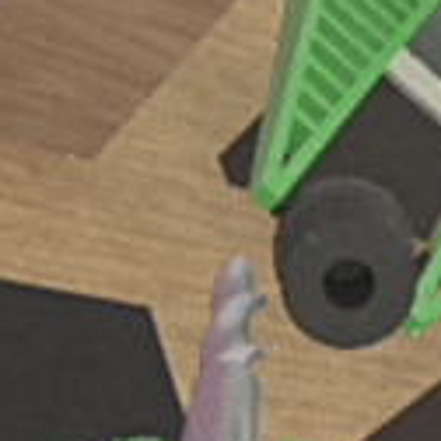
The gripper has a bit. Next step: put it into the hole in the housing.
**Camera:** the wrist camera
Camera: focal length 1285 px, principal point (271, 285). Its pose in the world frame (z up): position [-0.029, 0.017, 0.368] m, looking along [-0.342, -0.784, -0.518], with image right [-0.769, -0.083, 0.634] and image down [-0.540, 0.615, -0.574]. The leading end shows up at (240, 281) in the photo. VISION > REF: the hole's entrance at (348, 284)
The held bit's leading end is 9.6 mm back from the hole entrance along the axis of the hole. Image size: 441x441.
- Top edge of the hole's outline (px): (349, 258)
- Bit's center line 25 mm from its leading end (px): (233, 336)
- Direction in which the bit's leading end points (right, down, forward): [0.02, -0.31, 0.95]
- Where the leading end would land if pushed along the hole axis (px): (242, 266)
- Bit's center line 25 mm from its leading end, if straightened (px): (233, 325)
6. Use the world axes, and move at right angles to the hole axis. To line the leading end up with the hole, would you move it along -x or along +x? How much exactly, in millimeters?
15 mm -x
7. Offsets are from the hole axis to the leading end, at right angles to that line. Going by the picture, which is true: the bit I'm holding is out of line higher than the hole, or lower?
higher
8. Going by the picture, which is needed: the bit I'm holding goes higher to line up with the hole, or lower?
lower
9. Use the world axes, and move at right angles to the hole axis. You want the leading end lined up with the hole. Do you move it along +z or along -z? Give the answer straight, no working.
+z
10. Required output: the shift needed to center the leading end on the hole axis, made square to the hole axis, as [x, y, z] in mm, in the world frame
[-15.0, 0.0, 9.1]
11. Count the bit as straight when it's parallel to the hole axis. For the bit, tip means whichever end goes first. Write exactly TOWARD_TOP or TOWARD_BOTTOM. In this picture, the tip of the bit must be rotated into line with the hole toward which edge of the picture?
TOWARD_BOTTOM
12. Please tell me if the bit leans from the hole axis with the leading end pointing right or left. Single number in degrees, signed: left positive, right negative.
0
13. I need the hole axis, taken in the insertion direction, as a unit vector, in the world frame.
[-0.21, -0.91, -0.35]
